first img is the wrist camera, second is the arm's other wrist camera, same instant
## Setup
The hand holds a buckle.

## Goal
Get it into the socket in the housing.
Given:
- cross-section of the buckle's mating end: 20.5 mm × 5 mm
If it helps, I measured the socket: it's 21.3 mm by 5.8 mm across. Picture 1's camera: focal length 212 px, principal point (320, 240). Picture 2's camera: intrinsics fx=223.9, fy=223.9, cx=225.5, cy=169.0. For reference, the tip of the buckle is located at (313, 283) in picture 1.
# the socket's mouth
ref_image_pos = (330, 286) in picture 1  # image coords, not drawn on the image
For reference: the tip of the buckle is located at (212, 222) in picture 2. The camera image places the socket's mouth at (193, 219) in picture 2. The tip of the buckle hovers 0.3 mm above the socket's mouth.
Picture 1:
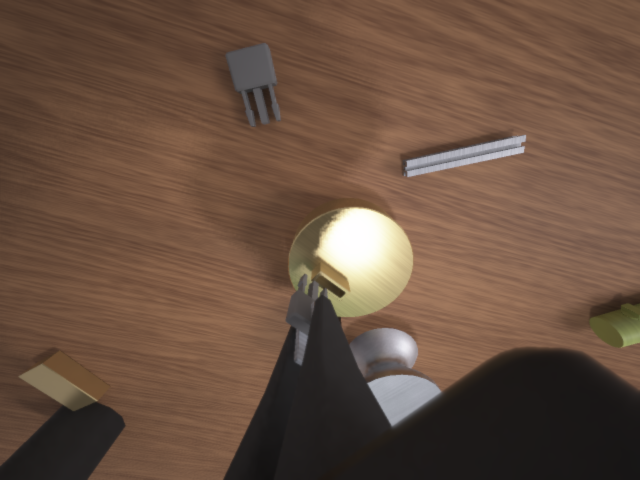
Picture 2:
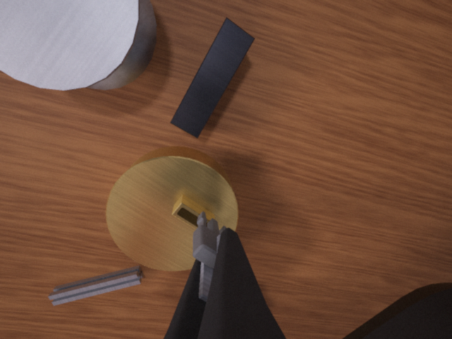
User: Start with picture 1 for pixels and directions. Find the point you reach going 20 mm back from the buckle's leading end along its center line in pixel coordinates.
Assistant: (311, 306)

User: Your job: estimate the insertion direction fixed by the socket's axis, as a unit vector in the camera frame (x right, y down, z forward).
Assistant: [0.01, -0.39, 0.92]

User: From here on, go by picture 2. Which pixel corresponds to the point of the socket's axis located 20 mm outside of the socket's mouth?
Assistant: (192, 240)

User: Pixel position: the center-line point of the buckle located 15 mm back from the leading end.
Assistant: (214, 236)

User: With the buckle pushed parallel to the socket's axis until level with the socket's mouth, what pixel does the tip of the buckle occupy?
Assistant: (212, 221)

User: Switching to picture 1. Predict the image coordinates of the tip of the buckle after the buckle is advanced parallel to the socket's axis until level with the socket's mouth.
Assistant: (313, 283)

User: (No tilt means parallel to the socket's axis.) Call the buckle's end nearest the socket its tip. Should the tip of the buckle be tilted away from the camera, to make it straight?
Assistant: Yes

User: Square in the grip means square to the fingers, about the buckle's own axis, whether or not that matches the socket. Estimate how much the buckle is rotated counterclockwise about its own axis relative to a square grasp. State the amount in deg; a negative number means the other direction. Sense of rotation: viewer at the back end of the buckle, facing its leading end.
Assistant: 0

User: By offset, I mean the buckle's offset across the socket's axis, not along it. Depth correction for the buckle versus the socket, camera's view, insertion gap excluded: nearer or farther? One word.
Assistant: farther

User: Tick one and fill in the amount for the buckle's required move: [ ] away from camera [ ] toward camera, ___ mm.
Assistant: Away from camera, 2 mm

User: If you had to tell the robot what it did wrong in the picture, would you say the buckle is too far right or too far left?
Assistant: I'd say it's too far left.

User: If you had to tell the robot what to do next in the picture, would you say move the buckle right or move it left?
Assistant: I'd say move it right.
